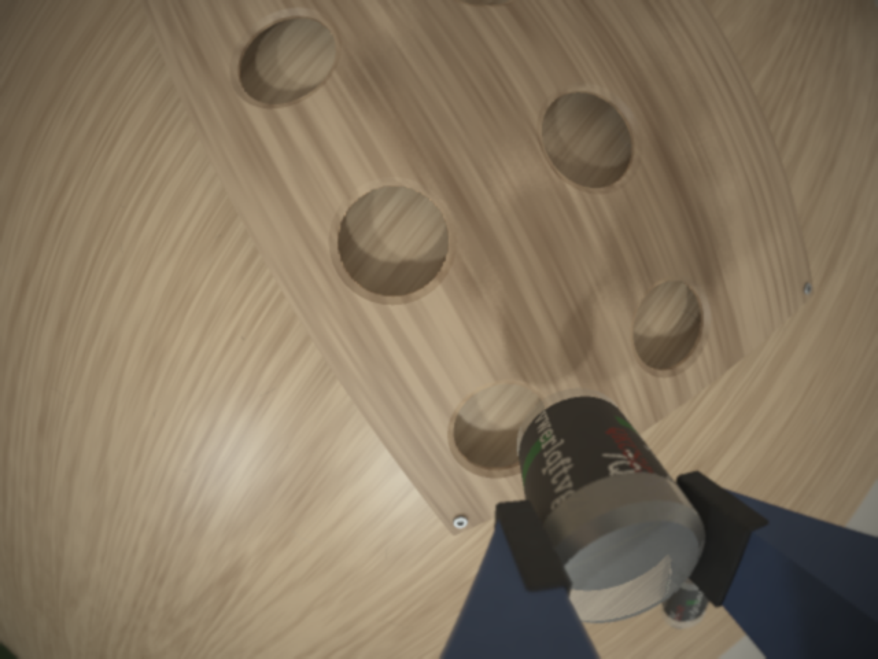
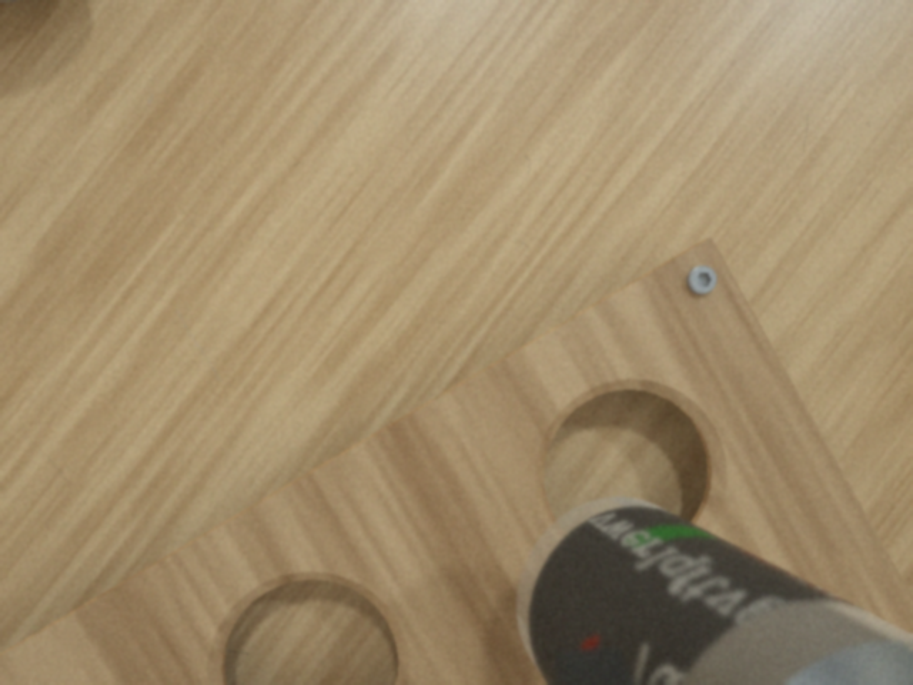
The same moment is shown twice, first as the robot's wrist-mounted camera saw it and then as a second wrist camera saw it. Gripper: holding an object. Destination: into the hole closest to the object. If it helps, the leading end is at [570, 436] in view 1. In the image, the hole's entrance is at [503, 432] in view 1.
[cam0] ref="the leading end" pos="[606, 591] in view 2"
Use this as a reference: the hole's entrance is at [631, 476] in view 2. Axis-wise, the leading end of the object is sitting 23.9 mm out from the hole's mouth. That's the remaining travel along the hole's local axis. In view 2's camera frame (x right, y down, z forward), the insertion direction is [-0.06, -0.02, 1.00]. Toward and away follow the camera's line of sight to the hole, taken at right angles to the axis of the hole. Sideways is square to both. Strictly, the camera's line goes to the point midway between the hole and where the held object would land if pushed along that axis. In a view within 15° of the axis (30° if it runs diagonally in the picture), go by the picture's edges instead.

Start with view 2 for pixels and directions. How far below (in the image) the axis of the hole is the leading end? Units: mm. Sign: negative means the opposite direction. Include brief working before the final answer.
Leading end at [606, 591], hole at [631, 476]
Gap along the axis ≈ 23.9 mm
Pushed straight in, it lands at [567, 538]
Its miss has a component of 60.5 px toward the bottom of the picture
Scale that way ≈ 5.74 px/mm
Offset = 60.5 / 5.74 = 10.5 mm
So: 10.5
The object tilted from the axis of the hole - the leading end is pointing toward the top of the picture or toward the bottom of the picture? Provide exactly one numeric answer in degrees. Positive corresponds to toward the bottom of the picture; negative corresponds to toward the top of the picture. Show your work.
Leading end at [606, 591]
20 mm back along its center line: [685, 661]
If it were straight, that would be at [659, 663]
The difference has a component of 0.0 px toward the bottom of the picture
At about 9.2 px/mm, that's 0.0 / 9.2 = 0.0 mm
Its tail end leans asin(0.0 / 20) = 0° that way
So: 0
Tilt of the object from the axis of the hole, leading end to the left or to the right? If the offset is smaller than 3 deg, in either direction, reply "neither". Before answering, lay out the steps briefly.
Leading end at [606, 591]
20 mm back along its center line: [685, 661]
If it were straight, that would be at [659, 663]
The difference has a component of 27.3 px to the right
At about 9.07 px/mm, that's 27.3 / 9.07 = 3.0 mm
Its tail end leans asin(3.0 / 20) = 9° that way, so its leading end points to the left
So: Left
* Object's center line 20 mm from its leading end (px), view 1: [590, 481]
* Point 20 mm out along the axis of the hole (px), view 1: [519, 467]
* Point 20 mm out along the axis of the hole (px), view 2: [676, 506]
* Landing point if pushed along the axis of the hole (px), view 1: [542, 399]
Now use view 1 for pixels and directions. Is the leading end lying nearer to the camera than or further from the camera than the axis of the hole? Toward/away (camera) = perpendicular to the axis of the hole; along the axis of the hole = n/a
Nearer
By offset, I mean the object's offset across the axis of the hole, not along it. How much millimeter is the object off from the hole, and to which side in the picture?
15.2 mm to the right
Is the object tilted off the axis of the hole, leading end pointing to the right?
Yes
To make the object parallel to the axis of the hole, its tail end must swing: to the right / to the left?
Right
